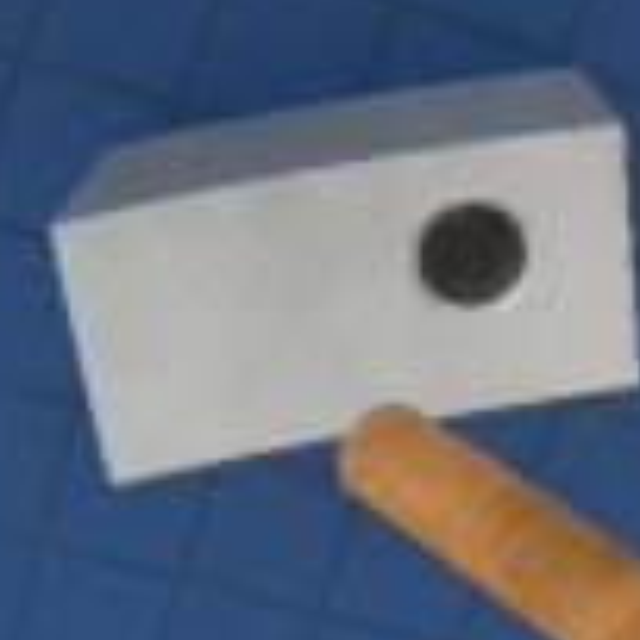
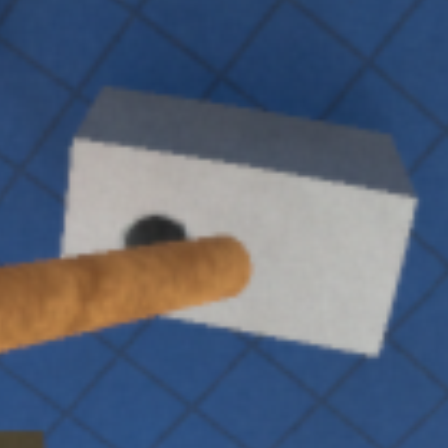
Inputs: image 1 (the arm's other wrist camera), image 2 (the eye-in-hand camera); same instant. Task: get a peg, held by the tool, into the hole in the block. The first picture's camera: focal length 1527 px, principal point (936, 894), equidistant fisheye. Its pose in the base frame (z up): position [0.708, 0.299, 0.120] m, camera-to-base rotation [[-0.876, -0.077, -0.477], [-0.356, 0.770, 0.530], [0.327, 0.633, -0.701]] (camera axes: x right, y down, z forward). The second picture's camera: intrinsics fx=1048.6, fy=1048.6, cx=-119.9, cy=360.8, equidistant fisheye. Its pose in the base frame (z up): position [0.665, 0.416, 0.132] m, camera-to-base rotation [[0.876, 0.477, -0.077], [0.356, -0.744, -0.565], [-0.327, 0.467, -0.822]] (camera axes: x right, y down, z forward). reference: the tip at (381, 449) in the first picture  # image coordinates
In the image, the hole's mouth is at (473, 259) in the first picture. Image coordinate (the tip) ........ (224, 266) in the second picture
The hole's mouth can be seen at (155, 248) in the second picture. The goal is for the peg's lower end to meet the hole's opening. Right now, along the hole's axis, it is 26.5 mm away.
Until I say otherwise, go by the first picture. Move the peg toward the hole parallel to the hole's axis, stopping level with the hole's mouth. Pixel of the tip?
(378, 359)
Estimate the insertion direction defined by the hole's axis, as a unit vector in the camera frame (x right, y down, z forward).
[-0.33, -0.63, 0.70]
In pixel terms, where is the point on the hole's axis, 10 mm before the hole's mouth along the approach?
(480, 284)
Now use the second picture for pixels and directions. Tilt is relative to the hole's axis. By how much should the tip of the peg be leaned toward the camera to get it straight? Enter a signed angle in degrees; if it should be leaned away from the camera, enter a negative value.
10°
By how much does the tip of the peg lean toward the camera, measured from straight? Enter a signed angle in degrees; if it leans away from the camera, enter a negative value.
-10°
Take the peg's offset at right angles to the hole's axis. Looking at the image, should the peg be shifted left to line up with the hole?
Yes
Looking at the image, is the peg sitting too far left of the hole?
No
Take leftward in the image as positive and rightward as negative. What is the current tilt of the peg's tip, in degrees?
-31°
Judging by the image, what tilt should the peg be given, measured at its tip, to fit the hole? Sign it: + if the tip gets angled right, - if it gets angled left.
-31°
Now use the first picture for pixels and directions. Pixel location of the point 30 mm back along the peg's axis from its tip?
(574, 582)
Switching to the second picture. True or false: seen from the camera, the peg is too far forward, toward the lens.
True
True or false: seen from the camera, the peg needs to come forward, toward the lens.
False
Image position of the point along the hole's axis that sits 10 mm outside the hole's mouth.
(150, 269)
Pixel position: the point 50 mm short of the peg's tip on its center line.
(11, 306)
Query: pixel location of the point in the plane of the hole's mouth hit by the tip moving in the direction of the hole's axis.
(229, 209)
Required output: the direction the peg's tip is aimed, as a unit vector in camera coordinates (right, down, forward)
[0.76, -0.16, 0.63]
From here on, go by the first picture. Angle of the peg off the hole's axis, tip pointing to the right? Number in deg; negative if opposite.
-31
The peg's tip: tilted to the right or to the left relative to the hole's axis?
Left
